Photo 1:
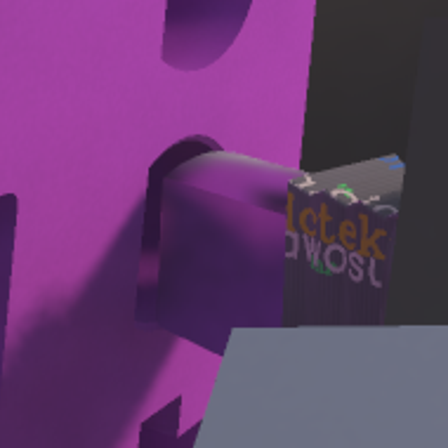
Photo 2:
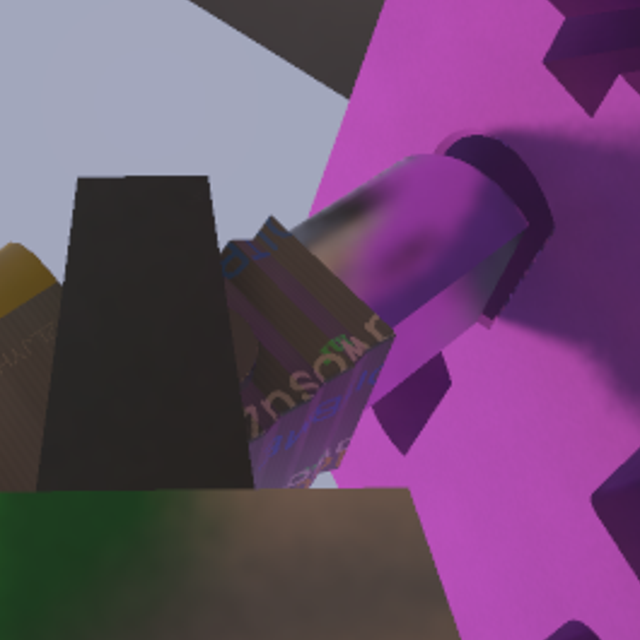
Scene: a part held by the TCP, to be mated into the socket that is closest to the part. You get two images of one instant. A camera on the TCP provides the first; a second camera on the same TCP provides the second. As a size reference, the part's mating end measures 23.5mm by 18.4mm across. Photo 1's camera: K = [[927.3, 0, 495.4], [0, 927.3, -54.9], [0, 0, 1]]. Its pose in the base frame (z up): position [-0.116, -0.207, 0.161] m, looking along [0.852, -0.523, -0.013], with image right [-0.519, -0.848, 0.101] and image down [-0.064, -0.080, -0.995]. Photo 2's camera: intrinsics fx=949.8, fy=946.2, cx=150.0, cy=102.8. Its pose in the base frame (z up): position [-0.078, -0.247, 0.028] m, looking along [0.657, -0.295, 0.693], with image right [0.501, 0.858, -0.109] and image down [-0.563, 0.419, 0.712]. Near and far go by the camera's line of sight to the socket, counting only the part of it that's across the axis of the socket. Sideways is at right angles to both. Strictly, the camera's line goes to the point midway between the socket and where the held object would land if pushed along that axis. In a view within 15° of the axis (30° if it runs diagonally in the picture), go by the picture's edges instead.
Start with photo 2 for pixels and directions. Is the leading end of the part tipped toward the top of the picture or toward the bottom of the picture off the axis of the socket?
Up

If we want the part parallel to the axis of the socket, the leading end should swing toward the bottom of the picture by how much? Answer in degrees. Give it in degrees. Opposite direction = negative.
18

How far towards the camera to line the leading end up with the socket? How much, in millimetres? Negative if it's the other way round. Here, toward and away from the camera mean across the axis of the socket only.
-0.3

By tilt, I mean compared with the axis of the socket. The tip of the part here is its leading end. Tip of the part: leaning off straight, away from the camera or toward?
Away

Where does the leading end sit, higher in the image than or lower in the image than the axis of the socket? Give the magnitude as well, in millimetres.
0.0 mm

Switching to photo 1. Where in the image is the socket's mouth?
[179, 230]

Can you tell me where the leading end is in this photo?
[201, 237]

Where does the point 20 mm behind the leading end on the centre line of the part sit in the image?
[302, 275]

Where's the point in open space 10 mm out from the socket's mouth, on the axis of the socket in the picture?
[243, 244]

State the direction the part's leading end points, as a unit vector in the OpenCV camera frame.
[-0.81, -0.04, 0.59]

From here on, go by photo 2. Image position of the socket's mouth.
[484, 231]

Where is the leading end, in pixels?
[461, 236]

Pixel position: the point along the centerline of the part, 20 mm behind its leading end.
[347, 318]

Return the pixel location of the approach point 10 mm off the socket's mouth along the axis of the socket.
[415, 247]

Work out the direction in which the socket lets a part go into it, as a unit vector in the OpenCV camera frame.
[0.94, -0.15, 0.30]

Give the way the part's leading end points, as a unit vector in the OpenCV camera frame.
[0.79, -0.40, 0.46]

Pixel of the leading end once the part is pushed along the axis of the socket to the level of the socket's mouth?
[485, 231]

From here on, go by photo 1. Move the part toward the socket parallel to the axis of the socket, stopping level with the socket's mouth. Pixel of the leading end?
[178, 232]

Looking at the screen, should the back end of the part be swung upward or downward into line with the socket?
upward

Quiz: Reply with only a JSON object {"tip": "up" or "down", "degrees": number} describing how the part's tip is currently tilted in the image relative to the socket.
{"tip": "up", "degrees": 5}

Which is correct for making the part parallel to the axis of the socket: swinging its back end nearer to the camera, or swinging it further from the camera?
Further
